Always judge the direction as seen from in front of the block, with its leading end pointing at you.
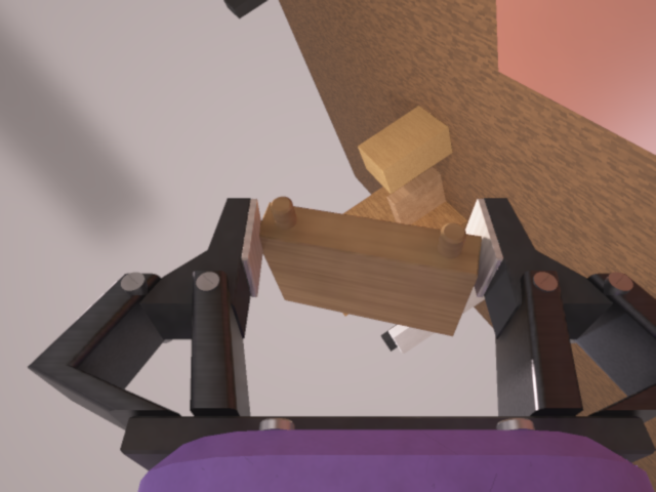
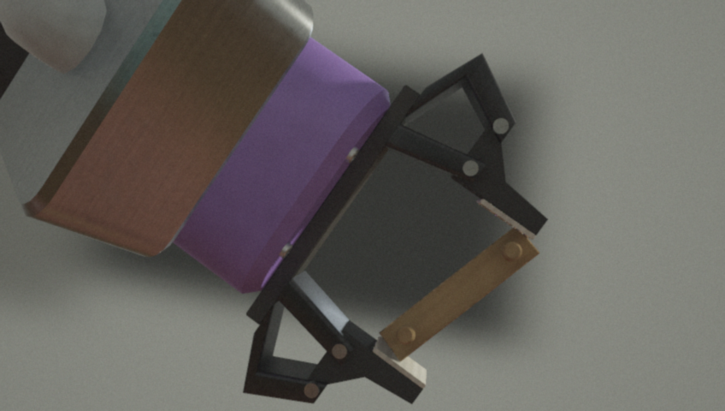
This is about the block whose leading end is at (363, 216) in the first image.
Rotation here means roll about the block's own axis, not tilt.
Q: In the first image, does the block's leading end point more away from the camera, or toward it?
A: Toward
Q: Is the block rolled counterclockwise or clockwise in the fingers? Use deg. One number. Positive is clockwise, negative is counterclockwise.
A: 16
